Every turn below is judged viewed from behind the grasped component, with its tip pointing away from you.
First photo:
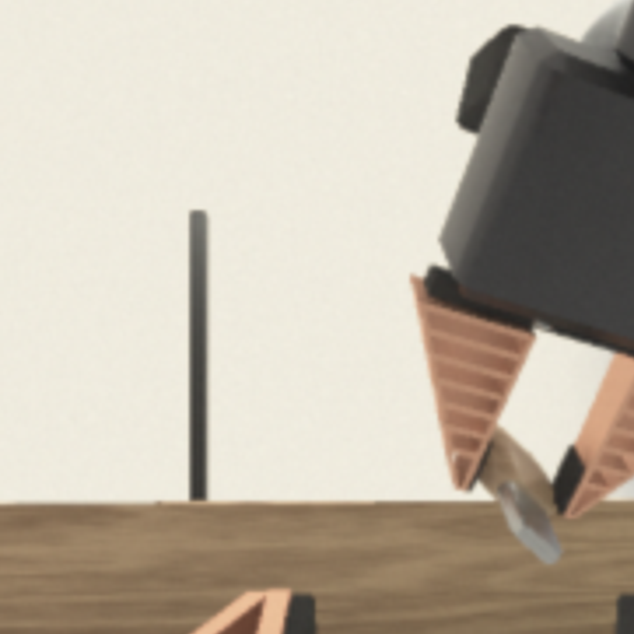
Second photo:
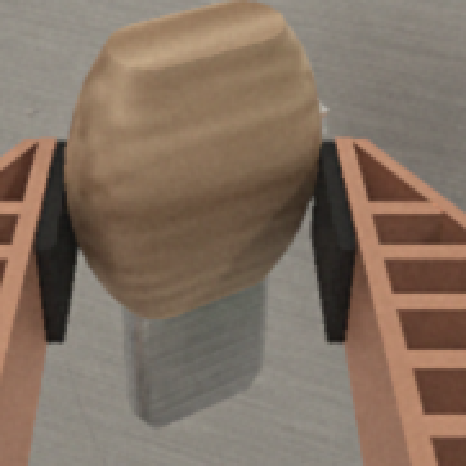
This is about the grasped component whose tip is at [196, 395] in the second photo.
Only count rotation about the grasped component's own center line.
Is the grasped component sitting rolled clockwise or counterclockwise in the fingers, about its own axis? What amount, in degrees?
Counterclockwise, 27 deg
